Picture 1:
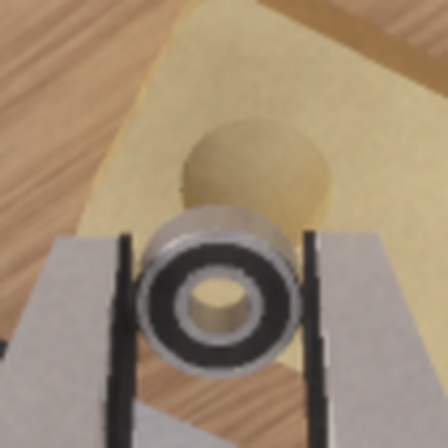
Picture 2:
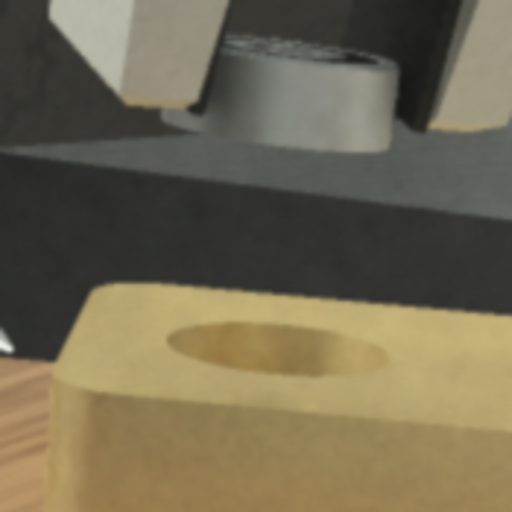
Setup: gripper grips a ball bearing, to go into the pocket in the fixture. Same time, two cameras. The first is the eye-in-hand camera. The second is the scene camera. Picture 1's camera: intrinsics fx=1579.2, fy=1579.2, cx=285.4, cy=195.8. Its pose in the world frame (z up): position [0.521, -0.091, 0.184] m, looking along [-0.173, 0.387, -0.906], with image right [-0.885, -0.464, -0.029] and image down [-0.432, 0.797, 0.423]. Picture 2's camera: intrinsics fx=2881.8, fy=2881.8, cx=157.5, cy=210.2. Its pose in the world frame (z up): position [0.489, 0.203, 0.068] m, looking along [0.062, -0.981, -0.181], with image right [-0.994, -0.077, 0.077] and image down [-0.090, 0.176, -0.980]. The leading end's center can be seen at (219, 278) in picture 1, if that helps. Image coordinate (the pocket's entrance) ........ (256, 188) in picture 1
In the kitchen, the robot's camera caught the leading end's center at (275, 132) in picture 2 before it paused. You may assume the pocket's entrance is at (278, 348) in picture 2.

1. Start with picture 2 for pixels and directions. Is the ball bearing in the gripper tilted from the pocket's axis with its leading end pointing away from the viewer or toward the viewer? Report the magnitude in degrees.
3° toward
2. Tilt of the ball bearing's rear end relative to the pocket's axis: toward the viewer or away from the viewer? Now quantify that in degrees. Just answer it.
3° away
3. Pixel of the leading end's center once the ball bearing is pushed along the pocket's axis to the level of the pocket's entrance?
(255, 357)
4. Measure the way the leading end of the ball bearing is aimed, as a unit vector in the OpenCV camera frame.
[-0.12, 0.98, 0.14]
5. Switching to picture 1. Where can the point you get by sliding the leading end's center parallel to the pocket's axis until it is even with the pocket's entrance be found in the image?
(229, 207)
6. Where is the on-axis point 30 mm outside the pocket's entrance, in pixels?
(242, 315)
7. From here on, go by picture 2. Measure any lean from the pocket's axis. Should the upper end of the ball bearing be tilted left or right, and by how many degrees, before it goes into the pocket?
Left, 3 degrees
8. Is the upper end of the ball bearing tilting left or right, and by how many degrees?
Right, 3 degrees
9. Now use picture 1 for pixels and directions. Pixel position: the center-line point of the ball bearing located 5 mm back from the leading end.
(219, 300)
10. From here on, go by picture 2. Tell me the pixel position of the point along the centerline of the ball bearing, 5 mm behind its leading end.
(283, 68)
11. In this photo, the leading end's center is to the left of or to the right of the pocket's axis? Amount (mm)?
1.7 mm left
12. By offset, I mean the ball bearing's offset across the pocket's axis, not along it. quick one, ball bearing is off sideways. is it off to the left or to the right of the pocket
to the left
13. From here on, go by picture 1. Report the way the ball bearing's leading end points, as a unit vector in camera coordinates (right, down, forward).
[-0.03, -0.40, 0.91]
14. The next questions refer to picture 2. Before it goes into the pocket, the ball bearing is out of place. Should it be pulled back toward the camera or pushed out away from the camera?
Pushed out
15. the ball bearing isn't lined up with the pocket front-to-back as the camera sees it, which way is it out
forward, toward the camera
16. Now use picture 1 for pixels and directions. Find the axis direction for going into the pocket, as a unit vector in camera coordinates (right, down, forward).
[0.03, -0.42, 0.91]
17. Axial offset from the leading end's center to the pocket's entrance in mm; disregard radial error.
17.7 mm
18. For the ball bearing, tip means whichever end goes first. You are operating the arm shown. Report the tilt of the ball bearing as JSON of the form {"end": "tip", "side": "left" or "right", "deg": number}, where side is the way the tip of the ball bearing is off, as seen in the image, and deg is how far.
{"end": "tip", "side": "left", "deg": 3}
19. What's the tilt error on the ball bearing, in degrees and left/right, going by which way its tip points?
3° left
